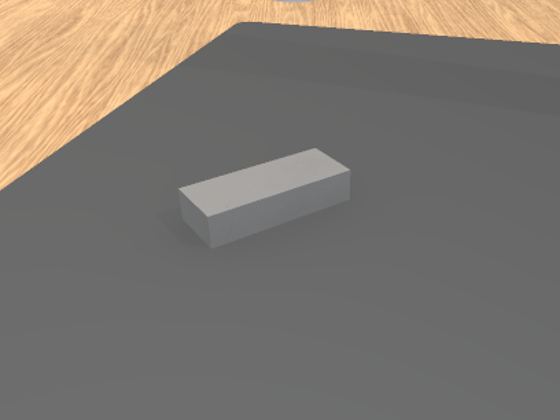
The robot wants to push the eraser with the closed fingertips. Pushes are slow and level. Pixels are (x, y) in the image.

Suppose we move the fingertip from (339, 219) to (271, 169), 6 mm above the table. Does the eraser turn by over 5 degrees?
Yes
